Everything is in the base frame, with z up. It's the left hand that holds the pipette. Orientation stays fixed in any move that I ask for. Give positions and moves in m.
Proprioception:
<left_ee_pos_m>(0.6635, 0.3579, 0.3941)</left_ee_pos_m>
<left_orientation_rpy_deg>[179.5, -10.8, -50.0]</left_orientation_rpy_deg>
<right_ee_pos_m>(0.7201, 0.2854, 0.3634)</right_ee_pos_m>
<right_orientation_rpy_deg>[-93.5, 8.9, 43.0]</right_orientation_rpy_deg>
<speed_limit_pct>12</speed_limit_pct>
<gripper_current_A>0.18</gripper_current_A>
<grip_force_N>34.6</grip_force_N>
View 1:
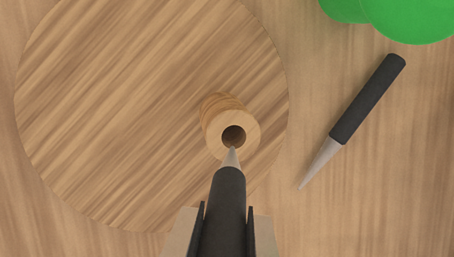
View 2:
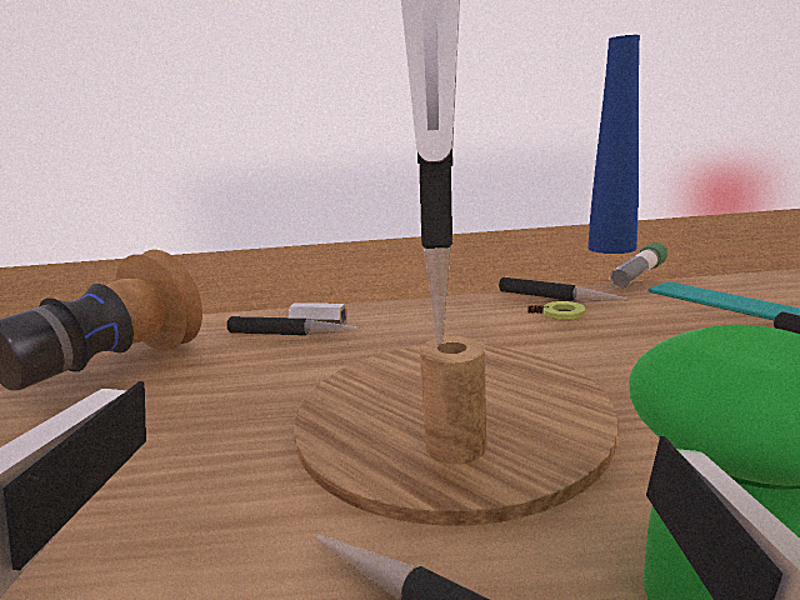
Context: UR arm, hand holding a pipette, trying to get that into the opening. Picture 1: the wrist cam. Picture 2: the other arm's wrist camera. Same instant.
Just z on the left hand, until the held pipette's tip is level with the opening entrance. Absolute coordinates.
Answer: (0.6635, 0.3579, 0.3931)

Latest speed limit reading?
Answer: 12%
